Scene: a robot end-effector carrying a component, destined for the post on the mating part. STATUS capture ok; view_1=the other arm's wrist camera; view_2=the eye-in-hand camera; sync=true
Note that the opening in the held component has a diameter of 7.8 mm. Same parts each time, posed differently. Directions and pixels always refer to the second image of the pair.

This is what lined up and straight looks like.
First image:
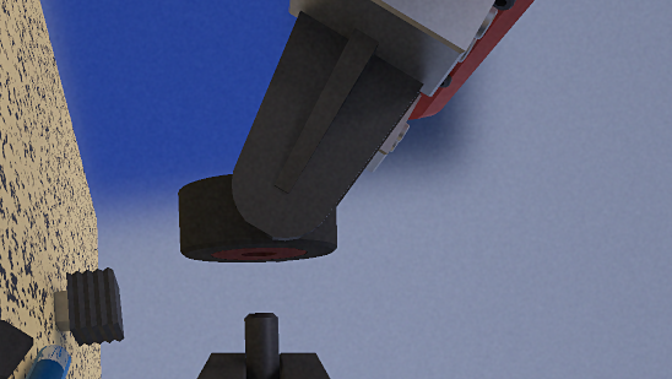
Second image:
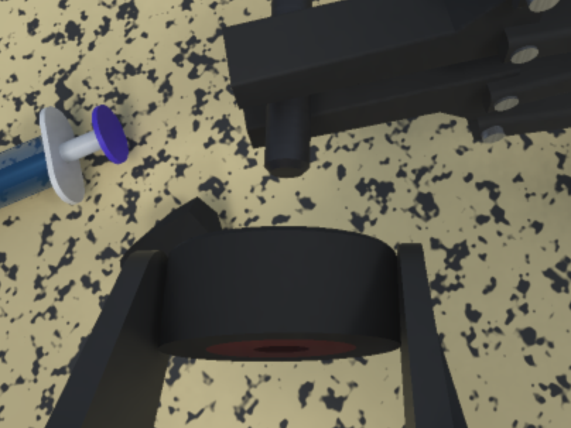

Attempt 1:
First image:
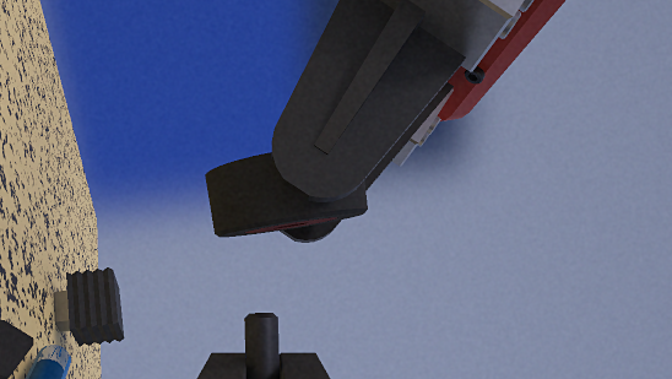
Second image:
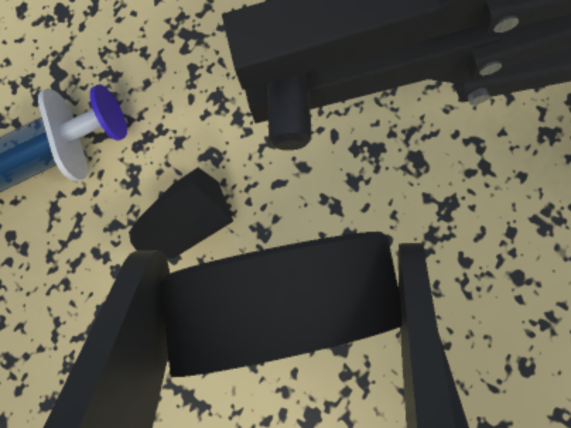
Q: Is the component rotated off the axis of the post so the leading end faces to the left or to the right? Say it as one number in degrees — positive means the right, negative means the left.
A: -7
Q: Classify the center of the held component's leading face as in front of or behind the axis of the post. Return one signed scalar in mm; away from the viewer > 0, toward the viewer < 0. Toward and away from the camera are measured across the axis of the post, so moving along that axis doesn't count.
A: -7
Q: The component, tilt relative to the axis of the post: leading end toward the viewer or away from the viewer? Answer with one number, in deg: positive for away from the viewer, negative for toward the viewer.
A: -6
